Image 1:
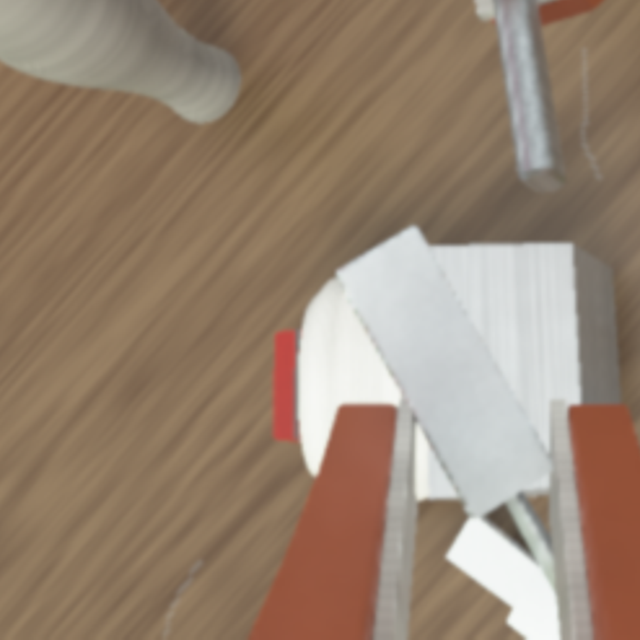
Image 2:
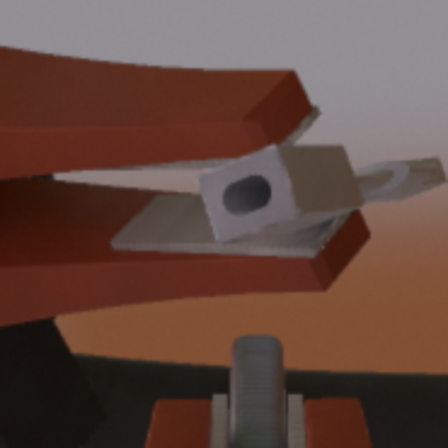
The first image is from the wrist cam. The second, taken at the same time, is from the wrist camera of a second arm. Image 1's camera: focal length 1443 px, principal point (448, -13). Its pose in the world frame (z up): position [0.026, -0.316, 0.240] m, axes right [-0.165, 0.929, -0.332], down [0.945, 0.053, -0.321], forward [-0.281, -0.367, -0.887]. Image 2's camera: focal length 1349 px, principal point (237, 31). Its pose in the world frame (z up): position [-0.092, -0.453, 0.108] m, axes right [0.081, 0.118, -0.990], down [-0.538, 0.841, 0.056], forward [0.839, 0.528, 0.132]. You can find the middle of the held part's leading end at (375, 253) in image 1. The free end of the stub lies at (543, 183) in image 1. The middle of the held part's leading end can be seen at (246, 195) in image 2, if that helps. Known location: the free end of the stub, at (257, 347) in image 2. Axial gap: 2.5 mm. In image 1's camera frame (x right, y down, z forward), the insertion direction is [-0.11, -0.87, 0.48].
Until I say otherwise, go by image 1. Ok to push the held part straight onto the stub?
No. Swing the held part's rear end 23.6° left and 14.8° closer to the camera, pivoting on its leading end. Roll it 23.5° counterclockwise, as seen from its rear end. Move the held part 14.7 mm right and 4.9 mm closer to the camera. Then slide it straight on.
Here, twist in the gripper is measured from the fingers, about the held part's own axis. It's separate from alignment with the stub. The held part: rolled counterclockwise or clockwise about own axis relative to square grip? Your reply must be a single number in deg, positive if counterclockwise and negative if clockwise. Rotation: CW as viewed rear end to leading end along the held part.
-5.2
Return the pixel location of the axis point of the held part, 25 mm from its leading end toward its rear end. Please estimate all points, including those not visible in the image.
(528, 521)
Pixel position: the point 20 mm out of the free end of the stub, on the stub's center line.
(581, 428)
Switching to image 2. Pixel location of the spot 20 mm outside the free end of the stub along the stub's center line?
(256, 270)
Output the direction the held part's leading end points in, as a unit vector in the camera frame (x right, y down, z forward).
[-0.38, -0.08, -0.92]
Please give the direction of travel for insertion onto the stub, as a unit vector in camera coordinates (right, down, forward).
[-0.01, 0.22, -0.97]
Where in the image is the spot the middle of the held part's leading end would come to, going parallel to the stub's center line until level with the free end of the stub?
(246, 204)
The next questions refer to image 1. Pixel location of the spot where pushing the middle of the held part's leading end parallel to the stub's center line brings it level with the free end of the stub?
(372, 225)
